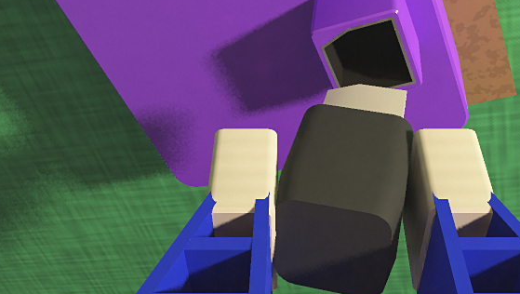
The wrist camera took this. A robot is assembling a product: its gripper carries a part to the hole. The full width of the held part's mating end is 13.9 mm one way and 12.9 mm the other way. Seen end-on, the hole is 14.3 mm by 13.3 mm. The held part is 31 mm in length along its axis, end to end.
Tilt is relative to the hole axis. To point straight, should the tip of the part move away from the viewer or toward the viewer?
toward
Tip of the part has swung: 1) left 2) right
2
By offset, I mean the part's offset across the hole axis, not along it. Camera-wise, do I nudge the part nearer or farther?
nearer
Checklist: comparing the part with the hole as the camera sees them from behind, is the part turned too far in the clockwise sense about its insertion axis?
Yes
